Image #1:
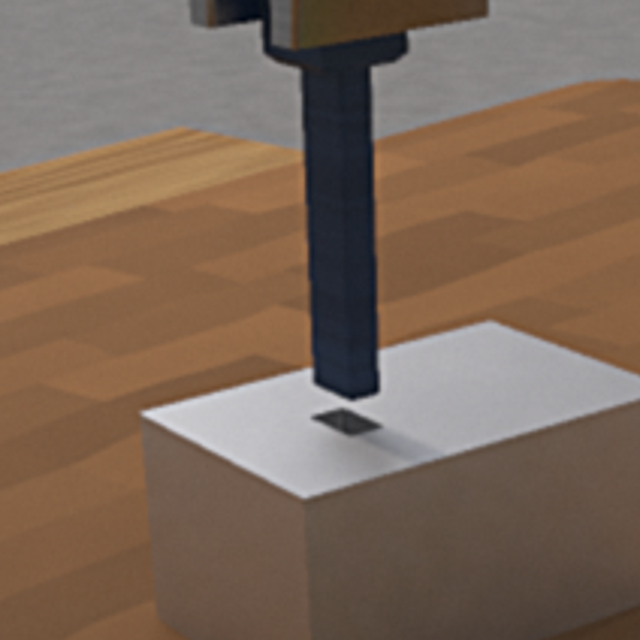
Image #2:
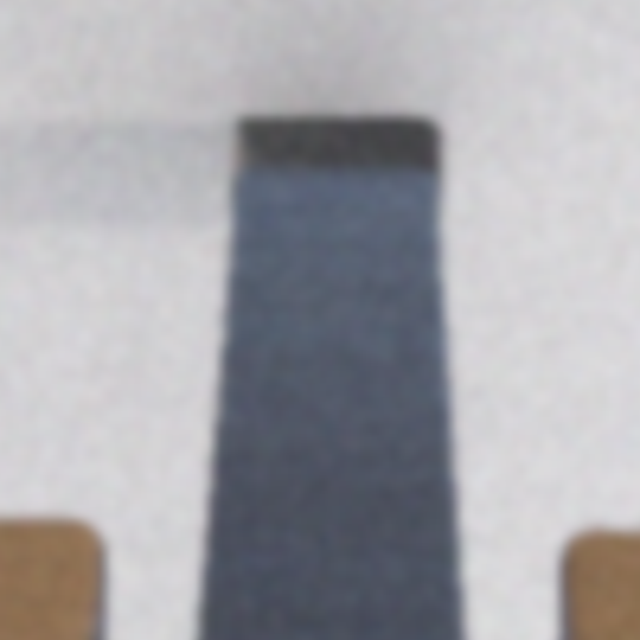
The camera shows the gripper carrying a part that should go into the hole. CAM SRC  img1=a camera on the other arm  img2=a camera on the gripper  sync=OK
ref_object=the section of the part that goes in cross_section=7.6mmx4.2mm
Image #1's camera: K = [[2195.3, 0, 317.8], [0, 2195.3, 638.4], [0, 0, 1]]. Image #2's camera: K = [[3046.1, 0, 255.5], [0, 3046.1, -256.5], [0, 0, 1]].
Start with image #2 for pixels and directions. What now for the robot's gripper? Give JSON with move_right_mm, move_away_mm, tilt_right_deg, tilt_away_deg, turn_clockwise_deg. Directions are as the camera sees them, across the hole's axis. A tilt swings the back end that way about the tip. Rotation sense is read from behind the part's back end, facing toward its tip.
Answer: {"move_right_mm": 0.0, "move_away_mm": -0.1, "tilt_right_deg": 0, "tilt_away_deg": 0, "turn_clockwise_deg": 0}
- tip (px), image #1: [346, 390]
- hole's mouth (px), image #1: [346, 421]
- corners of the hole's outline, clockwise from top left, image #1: [307, 416], [343, 407], [386, 426], [350, 437]
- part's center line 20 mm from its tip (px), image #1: [340, 208]
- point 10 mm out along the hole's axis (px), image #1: [343, 333]
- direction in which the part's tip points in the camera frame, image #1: [0.04, 0.90, 0.43]
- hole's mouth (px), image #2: [336, 173]
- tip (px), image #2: [336, 217]
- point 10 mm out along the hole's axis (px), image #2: [335, 295]
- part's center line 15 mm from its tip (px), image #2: [333, 424]
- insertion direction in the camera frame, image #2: [0.03, -0.29, 0.96]
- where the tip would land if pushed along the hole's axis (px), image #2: [336, 176]
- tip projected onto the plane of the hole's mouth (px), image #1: [347, 421]
